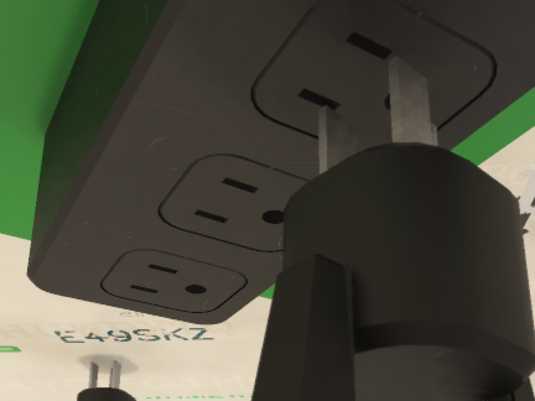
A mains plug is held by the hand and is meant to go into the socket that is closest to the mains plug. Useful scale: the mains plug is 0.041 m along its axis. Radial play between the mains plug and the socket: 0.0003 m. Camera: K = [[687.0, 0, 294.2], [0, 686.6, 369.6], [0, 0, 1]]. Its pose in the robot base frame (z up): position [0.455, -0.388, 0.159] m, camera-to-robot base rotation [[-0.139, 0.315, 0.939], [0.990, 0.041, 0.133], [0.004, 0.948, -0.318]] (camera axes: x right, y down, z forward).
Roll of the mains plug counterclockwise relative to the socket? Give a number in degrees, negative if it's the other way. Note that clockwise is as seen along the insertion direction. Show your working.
Across its tip, its midline runs from (357, 134) to (435, 84)
Matched to the socket, that would run from (364, 137) to (428, 79)
So it's rolled about 12° clockwise
So: -12
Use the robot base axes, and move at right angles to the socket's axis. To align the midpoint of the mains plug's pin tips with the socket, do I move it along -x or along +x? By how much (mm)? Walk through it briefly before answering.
Move right ≈ -3.3 mm, along [-0.29, 0.96, 0.00]
Move farther from the camera ≈ 2.8 mm, along [0.96, 0.29, 0.00]
x: -3.3 × -0.29 + 2.8 × 0.96 = 3.6 mm
So: +x, 3.6 mm
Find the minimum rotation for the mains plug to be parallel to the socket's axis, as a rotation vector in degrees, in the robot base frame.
[0, 0, 0]
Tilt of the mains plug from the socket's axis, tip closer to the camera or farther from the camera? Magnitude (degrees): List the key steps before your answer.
If it were straight, the mains plug would be seen about 51° from end-on
It's seen about 51° from end-on
Its tail end leans 51 - 51 = 0°
So: 0°
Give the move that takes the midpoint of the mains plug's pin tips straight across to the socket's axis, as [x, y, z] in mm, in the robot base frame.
[3.6, -2.3, 0.0]
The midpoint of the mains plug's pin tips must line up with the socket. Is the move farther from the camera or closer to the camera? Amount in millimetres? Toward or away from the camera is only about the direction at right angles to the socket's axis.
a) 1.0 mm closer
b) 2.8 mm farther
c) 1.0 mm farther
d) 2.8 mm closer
b
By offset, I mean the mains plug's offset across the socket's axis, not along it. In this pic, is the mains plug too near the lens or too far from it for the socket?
Too near
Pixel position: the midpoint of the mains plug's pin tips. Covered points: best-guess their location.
(394, 110)
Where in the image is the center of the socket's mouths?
(371, 87)
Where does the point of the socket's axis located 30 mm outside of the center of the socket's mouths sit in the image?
(379, 266)
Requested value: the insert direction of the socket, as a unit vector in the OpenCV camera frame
[0.00, -0.95, 0.32]
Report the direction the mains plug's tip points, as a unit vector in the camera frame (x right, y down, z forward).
[0.00, -0.95, 0.32]
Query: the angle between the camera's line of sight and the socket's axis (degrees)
49°
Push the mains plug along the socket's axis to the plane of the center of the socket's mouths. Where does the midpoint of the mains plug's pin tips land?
(392, 71)
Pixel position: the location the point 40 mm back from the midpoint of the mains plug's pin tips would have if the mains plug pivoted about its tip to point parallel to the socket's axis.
(410, 377)
